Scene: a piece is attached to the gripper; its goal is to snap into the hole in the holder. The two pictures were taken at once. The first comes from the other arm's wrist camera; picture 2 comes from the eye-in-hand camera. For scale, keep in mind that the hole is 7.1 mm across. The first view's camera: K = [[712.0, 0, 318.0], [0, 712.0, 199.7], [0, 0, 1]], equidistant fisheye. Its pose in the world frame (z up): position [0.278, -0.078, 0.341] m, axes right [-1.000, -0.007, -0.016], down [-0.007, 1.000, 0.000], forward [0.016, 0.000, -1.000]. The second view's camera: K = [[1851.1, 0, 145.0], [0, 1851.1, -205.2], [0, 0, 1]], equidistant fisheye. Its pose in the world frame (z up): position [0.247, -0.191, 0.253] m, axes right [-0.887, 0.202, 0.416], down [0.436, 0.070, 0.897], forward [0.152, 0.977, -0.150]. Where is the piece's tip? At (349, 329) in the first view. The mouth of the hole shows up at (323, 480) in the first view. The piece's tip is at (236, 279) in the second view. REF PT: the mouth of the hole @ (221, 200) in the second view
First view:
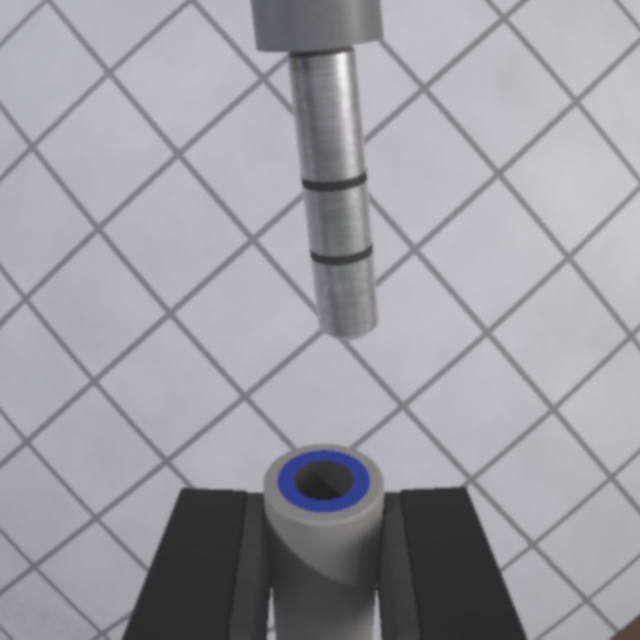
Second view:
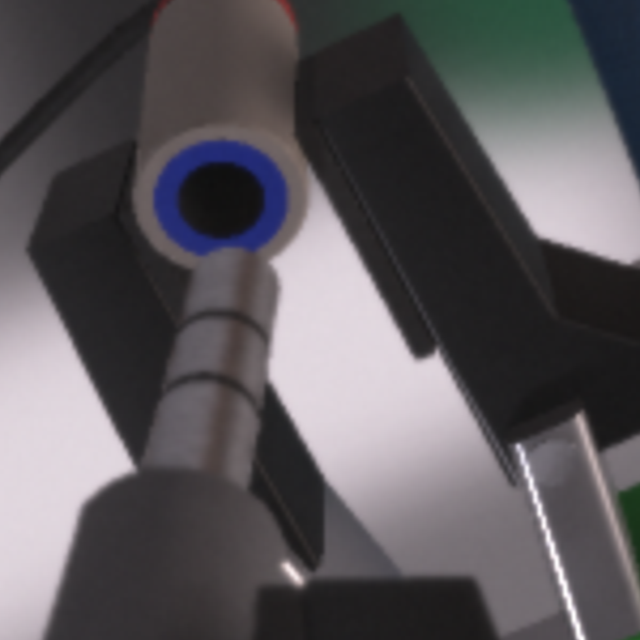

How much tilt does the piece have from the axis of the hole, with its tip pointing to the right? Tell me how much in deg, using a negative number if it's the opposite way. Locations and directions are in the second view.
5.9
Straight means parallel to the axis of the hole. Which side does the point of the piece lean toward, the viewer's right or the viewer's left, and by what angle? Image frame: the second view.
The viewer's right, 5.9°
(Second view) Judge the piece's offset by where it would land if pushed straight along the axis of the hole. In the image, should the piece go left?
Yes
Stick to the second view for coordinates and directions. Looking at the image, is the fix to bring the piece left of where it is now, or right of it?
The fix is to bring it left.
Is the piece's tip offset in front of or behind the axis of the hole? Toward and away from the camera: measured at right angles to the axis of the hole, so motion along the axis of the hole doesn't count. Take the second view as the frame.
In front
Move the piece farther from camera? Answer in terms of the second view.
Yes
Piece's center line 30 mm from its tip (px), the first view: (319, 41)
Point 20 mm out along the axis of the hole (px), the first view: (323, 337)
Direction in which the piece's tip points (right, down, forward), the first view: [0.10, 0.94, 0.33]
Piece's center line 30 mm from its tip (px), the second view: (179, 549)
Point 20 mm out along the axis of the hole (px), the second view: (218, 331)
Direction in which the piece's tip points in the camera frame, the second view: [0.15, -0.27, 0.95]
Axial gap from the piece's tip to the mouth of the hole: 19 mm
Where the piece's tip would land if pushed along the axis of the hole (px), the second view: (236, 158)
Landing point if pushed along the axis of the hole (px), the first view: (346, 464)
